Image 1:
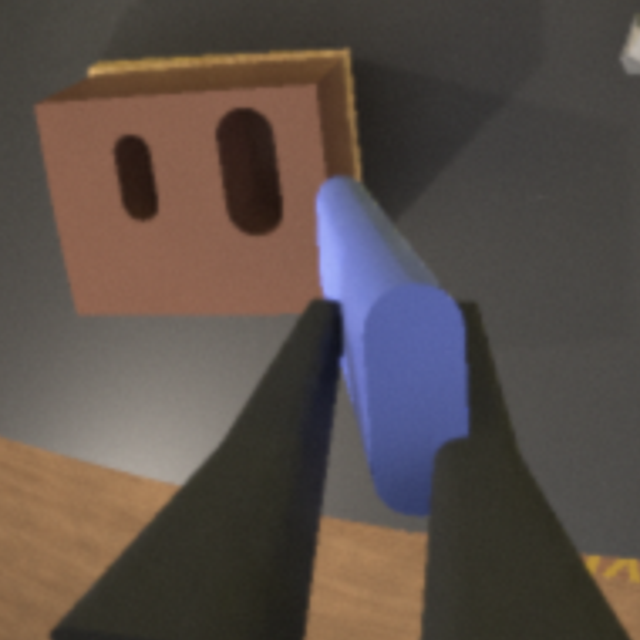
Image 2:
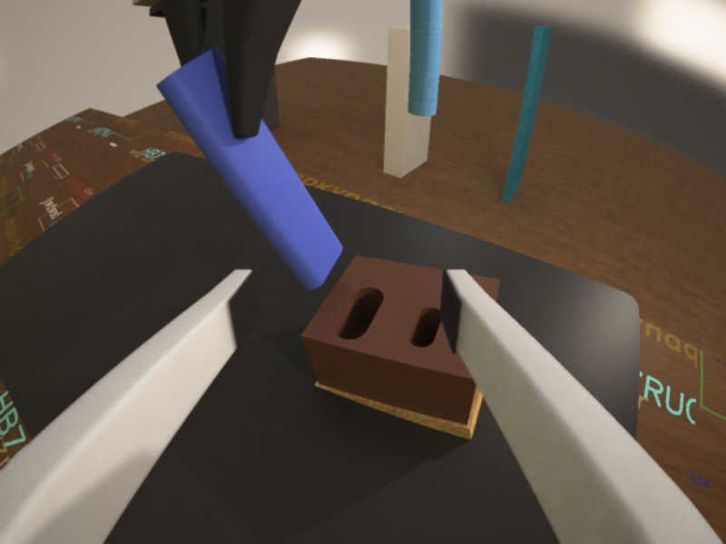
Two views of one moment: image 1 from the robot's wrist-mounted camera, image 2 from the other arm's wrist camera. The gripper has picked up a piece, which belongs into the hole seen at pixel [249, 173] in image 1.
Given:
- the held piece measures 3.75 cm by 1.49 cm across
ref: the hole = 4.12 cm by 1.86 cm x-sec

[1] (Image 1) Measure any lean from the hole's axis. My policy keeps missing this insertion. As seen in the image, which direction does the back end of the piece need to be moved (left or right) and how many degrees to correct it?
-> Left, 14 degrees
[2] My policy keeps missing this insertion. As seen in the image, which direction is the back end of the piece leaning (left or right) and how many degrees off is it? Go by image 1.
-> Right, 14 degrees
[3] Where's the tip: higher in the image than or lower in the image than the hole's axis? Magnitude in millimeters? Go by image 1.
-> 16.1 mm lower
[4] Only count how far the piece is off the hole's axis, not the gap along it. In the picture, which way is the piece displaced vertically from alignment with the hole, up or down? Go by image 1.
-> Down
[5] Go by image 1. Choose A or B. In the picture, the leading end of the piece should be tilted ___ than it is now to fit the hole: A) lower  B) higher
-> B
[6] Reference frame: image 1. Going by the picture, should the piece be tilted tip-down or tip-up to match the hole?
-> tip-up
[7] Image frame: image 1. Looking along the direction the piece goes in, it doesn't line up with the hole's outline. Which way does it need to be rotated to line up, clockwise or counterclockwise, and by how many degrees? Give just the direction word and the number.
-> counterclockwise 3
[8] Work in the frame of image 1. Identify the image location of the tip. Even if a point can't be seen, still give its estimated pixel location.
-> [344, 240]
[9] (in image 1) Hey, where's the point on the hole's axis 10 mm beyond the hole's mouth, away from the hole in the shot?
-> [240, 183]
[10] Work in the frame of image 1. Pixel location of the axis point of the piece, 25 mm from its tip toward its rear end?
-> [351, 257]
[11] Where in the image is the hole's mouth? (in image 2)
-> [359, 311]
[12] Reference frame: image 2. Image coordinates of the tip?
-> [323, 266]
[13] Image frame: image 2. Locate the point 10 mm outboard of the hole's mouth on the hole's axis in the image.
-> [357, 298]
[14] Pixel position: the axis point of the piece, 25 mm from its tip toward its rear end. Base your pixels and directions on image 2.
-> [302, 235]
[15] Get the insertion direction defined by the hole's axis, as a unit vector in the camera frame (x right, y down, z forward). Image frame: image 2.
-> [0.11, 0.77, 0.63]
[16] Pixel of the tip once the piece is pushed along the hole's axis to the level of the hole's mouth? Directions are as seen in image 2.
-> [327, 282]
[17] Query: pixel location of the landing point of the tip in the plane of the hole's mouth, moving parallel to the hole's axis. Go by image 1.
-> [351, 224]
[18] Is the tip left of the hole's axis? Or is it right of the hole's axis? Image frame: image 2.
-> Left
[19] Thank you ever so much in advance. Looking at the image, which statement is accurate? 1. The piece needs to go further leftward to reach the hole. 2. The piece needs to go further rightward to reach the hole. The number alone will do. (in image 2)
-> 2
